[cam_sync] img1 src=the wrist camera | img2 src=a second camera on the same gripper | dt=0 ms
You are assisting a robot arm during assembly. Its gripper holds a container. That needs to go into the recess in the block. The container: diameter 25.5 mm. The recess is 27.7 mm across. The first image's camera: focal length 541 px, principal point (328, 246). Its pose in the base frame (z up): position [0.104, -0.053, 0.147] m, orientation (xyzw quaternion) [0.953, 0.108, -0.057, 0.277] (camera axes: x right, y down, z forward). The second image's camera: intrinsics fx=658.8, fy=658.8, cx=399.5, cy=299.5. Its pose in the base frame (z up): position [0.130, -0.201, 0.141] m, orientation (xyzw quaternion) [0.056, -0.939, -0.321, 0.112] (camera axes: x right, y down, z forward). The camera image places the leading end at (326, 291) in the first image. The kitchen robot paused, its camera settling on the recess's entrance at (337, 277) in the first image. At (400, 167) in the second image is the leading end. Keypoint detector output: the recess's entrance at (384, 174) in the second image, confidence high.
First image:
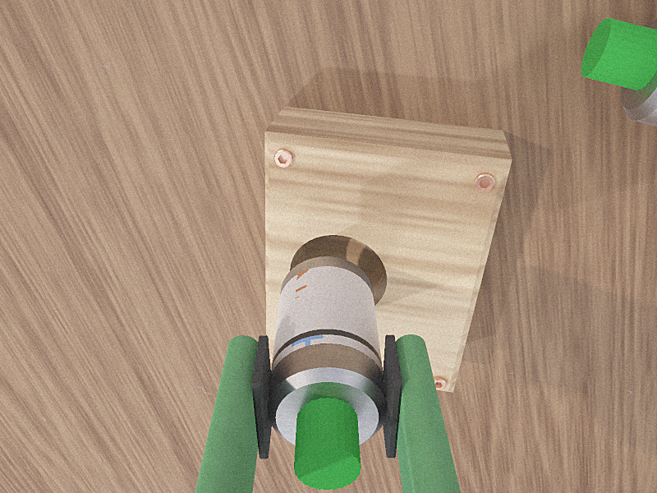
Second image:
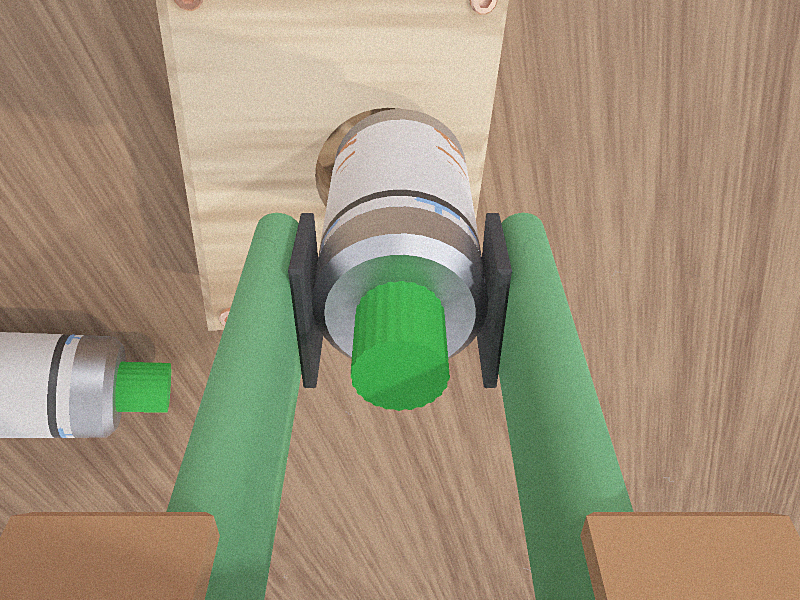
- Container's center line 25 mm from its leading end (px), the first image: (326, 352)
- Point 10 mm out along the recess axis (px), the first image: (332, 298)
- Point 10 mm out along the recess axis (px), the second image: (392, 198)
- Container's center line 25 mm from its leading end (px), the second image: (400, 237)
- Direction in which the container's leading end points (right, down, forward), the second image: [0.00, -0.63, 0.78]
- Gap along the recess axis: 3 mm
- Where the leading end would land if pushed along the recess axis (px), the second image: (397, 160)
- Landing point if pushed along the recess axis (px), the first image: (328, 284)
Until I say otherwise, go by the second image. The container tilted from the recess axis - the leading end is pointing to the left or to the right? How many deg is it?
Right, 10 degrees
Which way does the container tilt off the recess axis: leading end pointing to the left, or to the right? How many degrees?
Right, 10 degrees
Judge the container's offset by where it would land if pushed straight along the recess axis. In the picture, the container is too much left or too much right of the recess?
Too much right
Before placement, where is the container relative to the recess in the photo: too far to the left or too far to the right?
It's too far to the right.
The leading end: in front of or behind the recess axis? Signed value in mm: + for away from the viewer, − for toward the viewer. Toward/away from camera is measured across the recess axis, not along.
-2
